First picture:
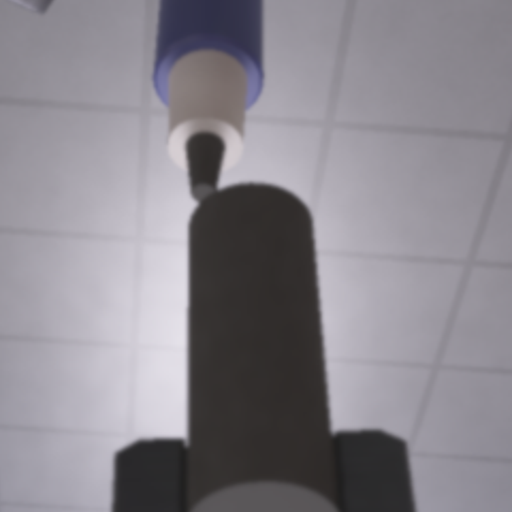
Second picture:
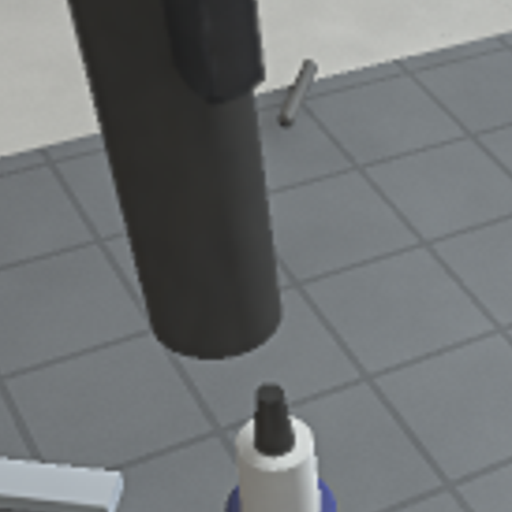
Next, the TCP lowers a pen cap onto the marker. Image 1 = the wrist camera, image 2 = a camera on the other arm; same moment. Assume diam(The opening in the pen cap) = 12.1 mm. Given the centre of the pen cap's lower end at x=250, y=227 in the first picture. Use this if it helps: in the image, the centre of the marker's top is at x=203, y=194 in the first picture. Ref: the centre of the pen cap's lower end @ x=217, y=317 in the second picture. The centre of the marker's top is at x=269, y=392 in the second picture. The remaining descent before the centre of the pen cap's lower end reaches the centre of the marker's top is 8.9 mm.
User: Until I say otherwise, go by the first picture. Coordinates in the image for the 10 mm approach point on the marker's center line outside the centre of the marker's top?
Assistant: x=200, y=250
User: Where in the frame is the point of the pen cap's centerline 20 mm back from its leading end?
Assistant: x=255, y=350
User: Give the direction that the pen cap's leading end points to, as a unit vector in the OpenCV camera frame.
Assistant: [0.00, -0.74, 0.68]
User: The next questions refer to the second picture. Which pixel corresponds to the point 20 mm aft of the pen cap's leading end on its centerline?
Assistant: x=188, y=167
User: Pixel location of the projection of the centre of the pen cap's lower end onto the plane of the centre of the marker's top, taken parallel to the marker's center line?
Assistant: x=224, y=371
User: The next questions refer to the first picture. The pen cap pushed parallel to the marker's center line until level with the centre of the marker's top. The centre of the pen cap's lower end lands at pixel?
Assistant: x=251, y=177
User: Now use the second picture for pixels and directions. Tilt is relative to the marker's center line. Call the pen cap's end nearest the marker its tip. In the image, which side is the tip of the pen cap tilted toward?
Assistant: Right
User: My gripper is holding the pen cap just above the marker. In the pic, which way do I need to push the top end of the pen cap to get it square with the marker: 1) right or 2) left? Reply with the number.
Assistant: 1
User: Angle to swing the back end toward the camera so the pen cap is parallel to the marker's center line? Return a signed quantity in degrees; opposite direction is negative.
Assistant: 1
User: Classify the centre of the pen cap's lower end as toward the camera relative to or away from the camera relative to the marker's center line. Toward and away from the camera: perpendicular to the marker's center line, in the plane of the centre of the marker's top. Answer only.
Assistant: away
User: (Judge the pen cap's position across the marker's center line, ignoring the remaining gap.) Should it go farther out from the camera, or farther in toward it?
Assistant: Farther in toward the camera, 4 mm.
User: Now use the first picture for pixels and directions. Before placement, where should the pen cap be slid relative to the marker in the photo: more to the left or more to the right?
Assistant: It should be slid more to the left.
